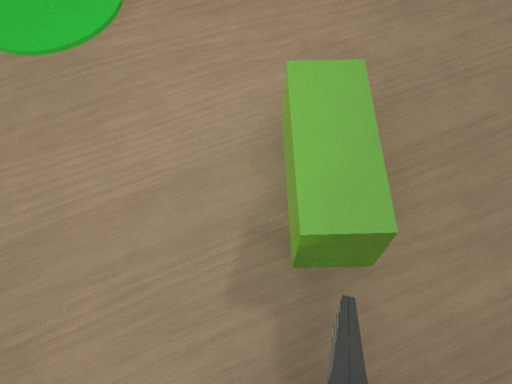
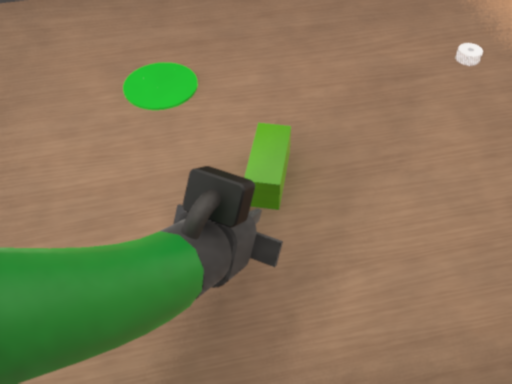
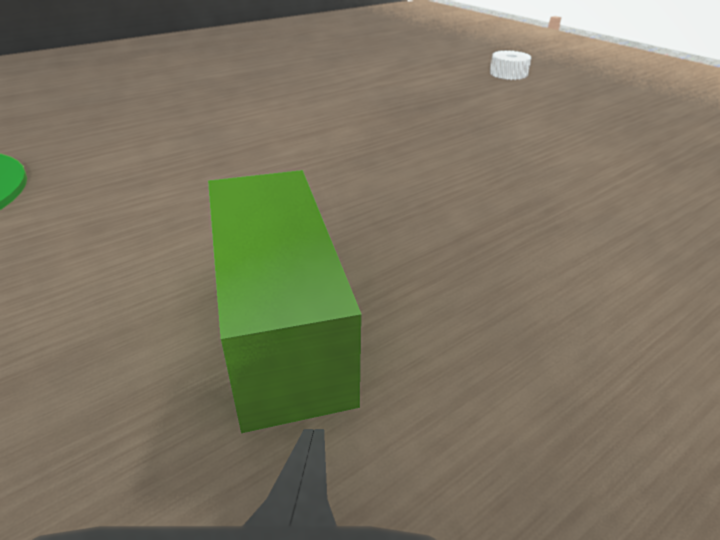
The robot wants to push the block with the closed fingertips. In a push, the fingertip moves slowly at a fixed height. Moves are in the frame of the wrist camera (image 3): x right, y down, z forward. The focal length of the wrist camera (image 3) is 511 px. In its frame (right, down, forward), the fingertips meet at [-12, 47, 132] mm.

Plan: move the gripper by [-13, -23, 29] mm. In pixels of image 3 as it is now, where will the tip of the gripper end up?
[280, 345]

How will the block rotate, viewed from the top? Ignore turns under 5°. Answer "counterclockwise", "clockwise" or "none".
none
